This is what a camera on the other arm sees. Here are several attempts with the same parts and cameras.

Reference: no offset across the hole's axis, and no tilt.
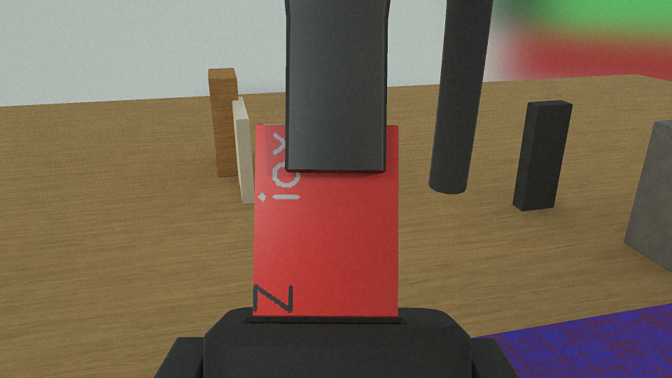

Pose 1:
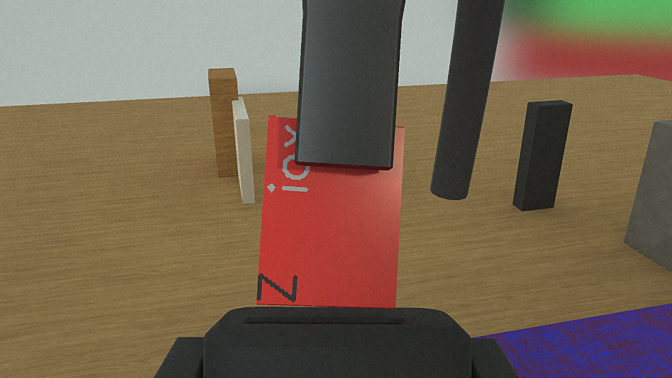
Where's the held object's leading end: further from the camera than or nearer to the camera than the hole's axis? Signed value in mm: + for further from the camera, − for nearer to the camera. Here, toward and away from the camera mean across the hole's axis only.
2.5
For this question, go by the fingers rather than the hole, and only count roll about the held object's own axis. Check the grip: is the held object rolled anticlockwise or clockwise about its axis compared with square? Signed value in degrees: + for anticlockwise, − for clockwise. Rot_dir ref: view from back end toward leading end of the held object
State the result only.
8
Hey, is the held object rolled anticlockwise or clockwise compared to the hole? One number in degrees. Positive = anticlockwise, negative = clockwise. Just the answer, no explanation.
8
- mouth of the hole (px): (325, 320)
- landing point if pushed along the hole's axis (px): (326, 317)
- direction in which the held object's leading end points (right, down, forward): [-0.06, 1.00, -0.05]

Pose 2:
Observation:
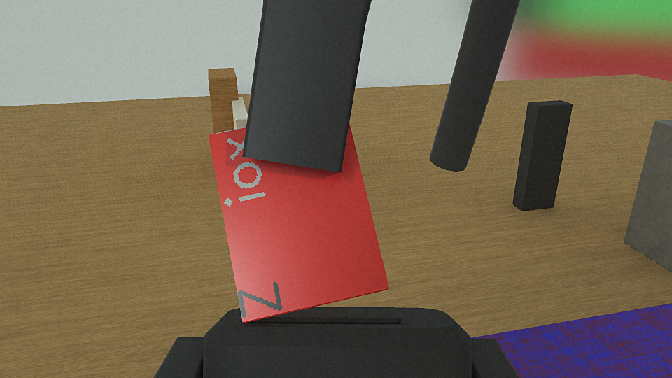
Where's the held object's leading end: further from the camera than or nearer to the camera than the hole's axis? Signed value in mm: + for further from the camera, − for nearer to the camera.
-2.8
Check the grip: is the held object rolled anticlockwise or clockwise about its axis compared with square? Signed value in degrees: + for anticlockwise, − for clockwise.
3
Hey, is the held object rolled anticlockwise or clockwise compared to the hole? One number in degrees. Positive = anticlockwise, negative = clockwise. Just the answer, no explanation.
0
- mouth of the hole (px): (325, 320)
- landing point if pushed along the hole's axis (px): (316, 324)
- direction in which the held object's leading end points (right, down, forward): [0.22, 0.96, -0.19]

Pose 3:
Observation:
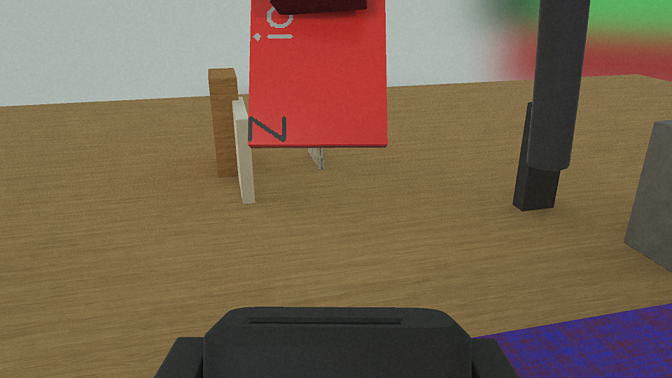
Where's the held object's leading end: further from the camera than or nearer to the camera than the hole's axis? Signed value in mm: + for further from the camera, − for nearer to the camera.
1.7
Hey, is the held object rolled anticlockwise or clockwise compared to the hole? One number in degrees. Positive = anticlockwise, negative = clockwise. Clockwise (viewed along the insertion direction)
-2
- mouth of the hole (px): (325, 320)
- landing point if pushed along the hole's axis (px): (315, 318)
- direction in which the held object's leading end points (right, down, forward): [0.00, 0.99, -0.14]

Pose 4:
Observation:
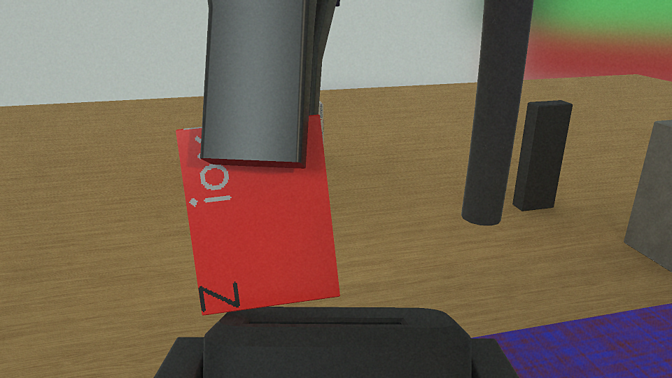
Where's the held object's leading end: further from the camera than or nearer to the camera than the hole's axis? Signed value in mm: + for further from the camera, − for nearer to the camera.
4.9
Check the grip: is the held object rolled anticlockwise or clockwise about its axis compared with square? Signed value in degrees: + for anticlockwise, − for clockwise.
9
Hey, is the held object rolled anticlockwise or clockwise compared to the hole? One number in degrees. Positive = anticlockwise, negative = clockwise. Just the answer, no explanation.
4
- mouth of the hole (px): (325, 320)
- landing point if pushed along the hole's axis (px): (272, 314)
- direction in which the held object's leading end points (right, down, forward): [0.11, 0.99, 0.10]

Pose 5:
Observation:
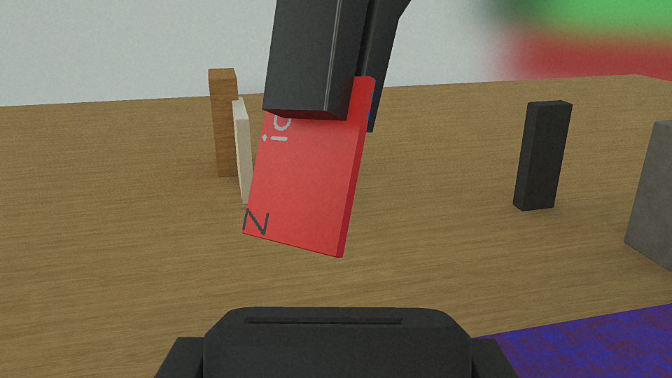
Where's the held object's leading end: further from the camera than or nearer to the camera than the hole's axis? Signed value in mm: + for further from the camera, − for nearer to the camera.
9.6
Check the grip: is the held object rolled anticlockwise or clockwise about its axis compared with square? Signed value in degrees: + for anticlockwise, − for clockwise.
0
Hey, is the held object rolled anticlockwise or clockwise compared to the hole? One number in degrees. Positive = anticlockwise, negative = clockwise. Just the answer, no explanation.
-38
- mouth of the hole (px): (325, 320)
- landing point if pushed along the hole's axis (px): (287, 309)
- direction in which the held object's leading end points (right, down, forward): [-0.19, 0.98, -0.05]

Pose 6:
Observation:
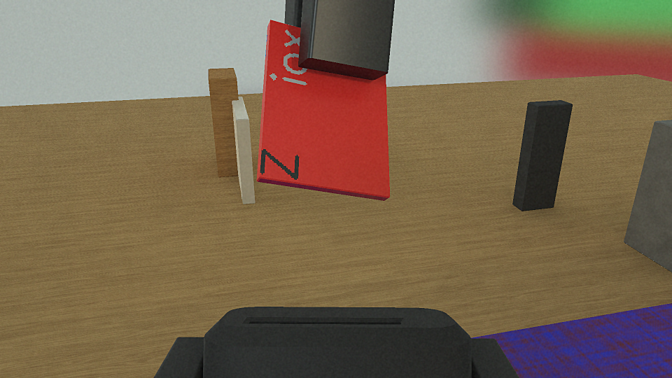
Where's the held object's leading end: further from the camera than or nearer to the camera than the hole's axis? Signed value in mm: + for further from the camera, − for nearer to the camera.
2.1
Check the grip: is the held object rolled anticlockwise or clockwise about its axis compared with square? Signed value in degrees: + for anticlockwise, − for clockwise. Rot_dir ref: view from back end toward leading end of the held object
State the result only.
-1
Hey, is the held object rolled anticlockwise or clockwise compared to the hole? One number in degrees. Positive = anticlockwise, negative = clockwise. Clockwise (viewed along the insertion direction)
21
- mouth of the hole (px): (325, 320)
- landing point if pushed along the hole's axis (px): (324, 318)
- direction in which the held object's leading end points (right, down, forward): [-0.01, 0.93, -0.36]

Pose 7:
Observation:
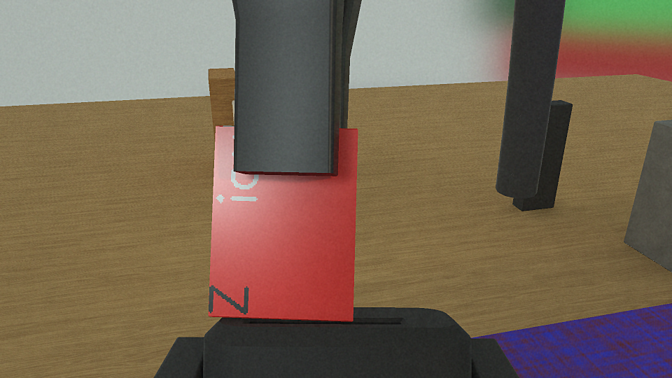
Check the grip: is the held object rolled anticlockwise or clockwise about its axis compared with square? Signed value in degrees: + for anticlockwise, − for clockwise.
6
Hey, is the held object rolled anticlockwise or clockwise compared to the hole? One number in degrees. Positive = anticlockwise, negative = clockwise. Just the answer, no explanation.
-3
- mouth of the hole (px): (325, 320)
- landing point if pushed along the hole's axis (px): (281, 320)
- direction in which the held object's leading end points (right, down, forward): [-0.03, 1.00, -0.05]
